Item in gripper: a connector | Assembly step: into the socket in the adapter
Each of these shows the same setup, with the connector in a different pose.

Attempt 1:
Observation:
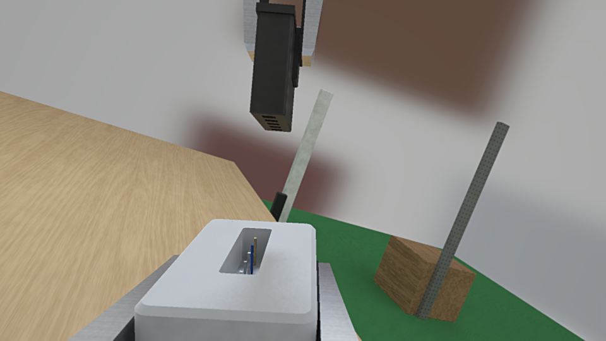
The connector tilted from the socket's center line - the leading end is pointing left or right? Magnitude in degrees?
3° left

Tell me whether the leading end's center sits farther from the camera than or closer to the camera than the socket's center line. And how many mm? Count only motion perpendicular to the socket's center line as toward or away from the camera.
6.4 mm farther

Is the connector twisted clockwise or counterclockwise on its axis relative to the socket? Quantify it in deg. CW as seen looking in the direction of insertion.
0°
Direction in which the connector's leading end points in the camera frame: [-0.08, 1.00, -0.02]
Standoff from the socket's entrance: 33.0 mm

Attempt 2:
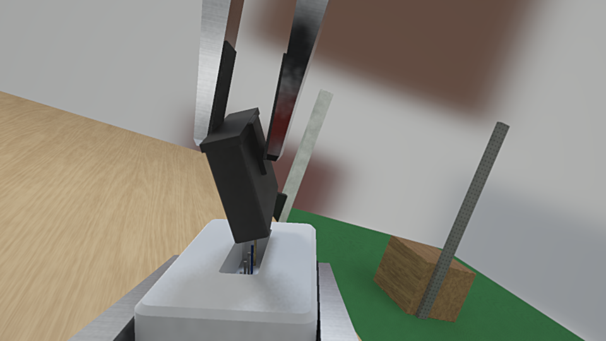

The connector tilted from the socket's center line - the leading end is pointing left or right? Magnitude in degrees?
17° right

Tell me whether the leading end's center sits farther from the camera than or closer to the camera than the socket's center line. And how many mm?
3.6 mm farther

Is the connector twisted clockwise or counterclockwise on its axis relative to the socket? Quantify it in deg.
0°
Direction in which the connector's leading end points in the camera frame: [0.22, 0.92, 0.32]
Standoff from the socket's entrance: 9.0 mm

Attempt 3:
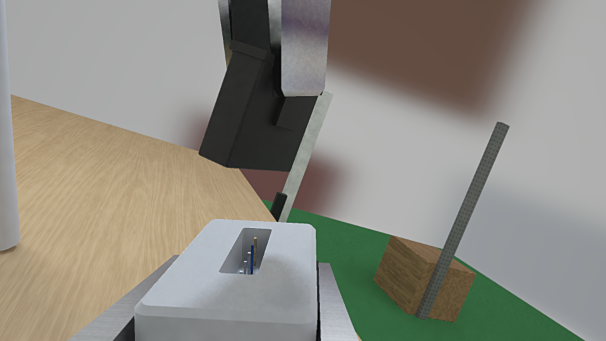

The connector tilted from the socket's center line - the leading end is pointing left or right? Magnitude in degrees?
18° left

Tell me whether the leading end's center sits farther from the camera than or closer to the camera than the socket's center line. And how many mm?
2.9 mm closer

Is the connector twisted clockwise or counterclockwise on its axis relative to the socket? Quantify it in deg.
23° clockwise
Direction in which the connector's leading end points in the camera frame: [-0.35, 0.93, 0.11]
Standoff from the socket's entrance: 23.1 mm

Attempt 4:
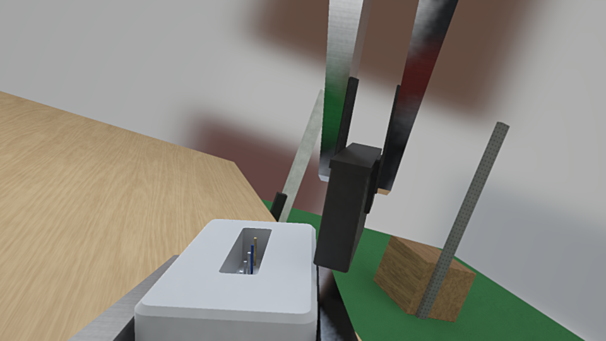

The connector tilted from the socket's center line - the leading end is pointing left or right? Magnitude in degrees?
7° left

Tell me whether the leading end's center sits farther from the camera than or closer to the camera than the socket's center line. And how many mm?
0.1 mm farther

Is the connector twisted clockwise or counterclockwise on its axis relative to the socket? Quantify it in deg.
14° clockwise
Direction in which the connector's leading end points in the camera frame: [-0.17, 0.96, 0.22]
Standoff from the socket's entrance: 2.1 mm

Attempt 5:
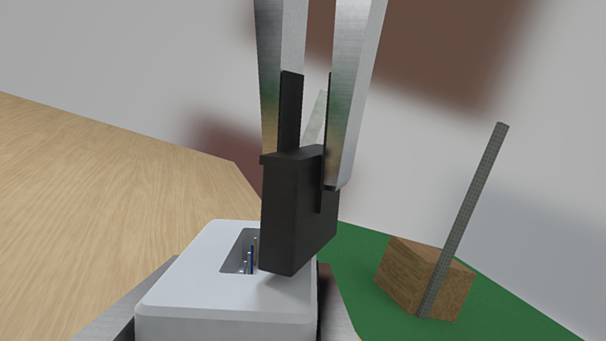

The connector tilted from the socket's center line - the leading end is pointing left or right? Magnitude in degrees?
1° left

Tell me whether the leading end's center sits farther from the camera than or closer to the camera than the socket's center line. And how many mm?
7.0 mm closer

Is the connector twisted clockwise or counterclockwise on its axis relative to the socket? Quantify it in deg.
20° clockwise
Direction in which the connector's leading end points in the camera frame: [-0.07, 0.98, 0.17]
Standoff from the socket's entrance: 2.4 mm

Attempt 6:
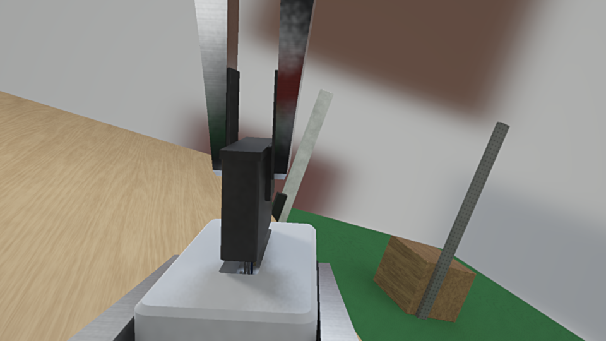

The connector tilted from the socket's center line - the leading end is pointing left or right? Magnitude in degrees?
0°

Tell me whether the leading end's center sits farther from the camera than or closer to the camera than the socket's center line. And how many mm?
0.0 mm

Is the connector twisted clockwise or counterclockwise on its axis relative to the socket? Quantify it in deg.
0°
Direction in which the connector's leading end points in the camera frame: [-0.05, 0.98, 0.17]
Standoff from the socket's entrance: 2.8 mm

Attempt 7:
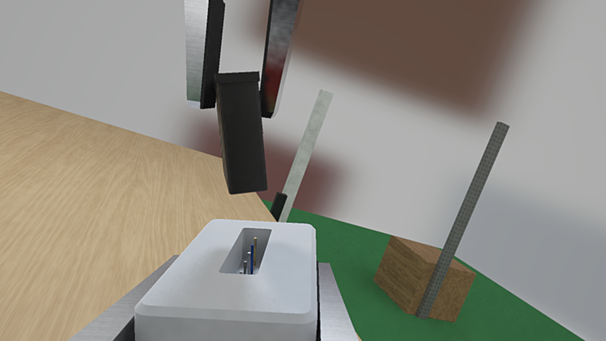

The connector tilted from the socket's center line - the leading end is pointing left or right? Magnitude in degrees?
7° right

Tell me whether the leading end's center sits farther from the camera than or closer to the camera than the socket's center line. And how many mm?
1.7 mm closer

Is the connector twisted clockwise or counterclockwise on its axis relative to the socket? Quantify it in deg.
15° counterclockwise
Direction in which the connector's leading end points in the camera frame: [0.07, 0.99, 0.15]
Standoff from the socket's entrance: 18.5 mm

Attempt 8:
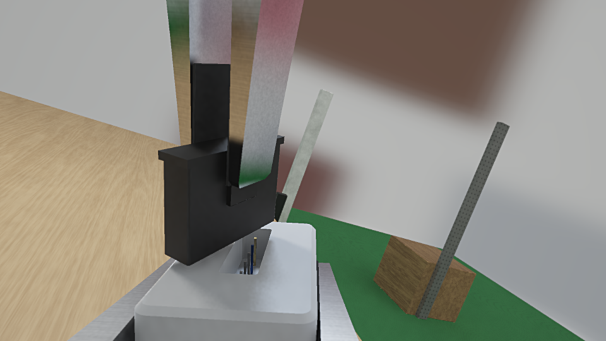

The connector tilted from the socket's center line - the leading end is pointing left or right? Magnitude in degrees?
1° left

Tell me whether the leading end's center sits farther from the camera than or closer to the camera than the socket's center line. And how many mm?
0.4 mm closer

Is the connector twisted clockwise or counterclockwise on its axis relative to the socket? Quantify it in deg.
30° clockwise
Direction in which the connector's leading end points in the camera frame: [-0.10, 0.95, 0.31]
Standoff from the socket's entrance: 3.4 mm
